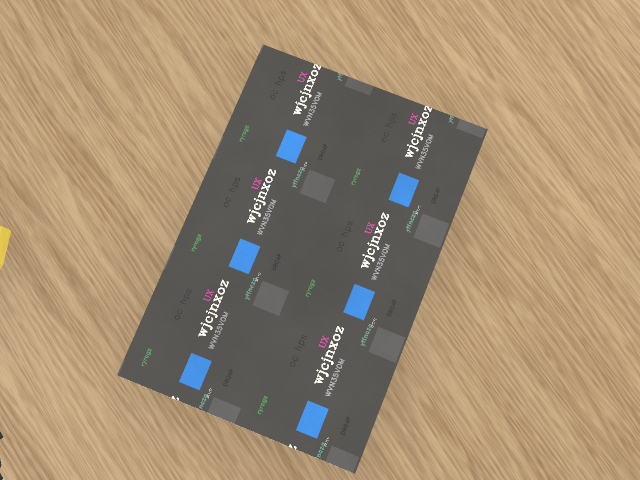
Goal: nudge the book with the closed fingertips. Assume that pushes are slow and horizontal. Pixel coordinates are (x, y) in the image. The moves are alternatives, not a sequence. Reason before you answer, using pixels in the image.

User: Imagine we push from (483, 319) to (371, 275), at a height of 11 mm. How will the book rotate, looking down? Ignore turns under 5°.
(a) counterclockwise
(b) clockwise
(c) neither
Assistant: Center of mass: (307, 253)
Looking along the push, its line passes 2 mm right of the center of mass.
That leaves almost no lever to turn it.
Answer: c

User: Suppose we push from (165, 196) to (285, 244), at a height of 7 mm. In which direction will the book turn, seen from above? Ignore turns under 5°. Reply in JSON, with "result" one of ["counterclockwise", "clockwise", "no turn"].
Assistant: Center of mass: (307, 253)
Looking along the push, its line passes 1 mm left of the center of mass.
That leaves almost no lever to turn it.
Answer: {"result": "no turn"}

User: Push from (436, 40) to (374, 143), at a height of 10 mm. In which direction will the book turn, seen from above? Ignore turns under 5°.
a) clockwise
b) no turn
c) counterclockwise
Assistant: Center of mass: (307, 253)
The line of the push goes through the center of mass.
That leaves almost no lever to turn it.
Answer: b
